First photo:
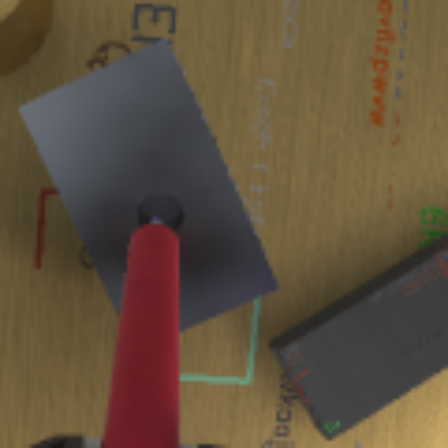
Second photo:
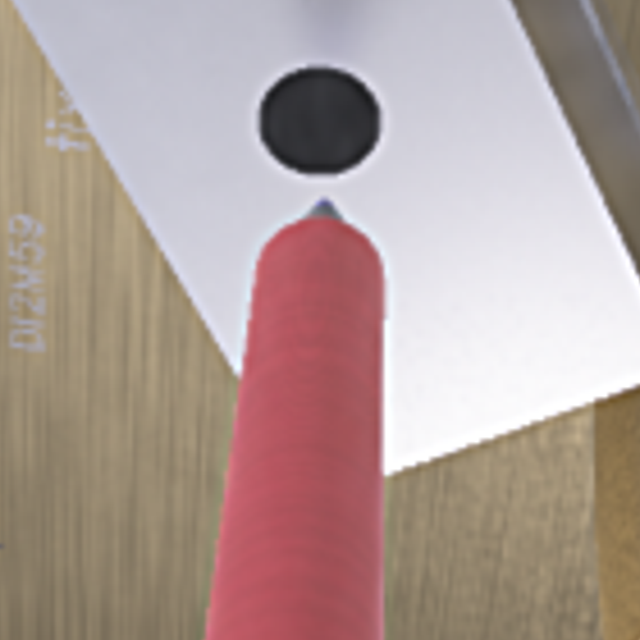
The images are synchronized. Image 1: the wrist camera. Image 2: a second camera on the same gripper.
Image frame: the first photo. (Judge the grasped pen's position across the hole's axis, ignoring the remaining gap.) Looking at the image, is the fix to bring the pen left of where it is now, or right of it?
The fix is to bring it right.
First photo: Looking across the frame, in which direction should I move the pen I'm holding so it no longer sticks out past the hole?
To the right.
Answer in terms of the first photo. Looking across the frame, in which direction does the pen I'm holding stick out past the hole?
To the left.
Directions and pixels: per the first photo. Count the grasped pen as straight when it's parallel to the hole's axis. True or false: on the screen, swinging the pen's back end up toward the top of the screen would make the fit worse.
False
